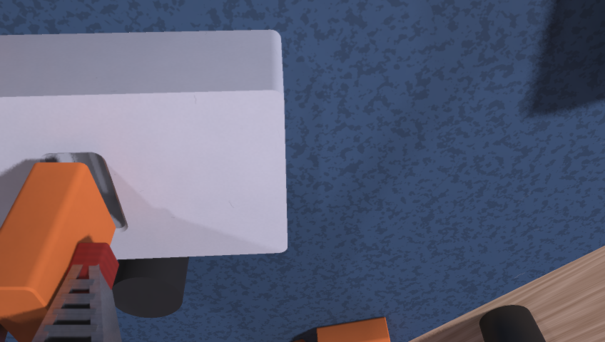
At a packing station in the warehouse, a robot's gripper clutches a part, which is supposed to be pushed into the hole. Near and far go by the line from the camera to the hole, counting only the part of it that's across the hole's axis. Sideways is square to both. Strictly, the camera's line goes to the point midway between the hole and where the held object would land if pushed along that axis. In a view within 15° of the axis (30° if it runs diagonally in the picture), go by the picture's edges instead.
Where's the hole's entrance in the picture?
(86, 196)
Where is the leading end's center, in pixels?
(78, 197)
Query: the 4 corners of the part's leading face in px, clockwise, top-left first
(34, 162), (85, 162), (115, 228), (72, 228)
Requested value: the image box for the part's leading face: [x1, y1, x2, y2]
[34, 162, 115, 228]
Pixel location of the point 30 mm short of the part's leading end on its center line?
(40, 288)
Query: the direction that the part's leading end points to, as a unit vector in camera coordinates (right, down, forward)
[0.00, -0.73, 0.69]
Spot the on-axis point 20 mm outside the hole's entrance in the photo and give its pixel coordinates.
(66, 247)
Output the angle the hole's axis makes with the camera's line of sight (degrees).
48°
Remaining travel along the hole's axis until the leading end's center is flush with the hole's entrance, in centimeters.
0.39 cm
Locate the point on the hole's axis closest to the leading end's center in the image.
(83, 205)
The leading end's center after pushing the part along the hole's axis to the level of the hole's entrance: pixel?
(81, 188)
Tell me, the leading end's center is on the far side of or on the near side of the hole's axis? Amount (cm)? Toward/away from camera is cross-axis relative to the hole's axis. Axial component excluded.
near side, 0.25 cm
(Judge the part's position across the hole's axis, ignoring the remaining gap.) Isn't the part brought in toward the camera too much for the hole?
Yes
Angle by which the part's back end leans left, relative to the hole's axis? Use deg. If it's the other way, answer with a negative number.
0
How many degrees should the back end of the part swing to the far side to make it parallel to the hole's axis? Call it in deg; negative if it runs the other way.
-6
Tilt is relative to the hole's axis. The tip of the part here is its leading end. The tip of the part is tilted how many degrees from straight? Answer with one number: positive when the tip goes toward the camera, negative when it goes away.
+6°
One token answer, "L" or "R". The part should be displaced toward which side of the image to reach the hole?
R
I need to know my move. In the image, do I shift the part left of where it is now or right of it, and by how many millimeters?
Right of it, 2.1 mm
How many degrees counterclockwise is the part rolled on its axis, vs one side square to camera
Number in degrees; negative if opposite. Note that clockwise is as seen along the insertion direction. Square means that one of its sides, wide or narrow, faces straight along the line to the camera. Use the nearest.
31
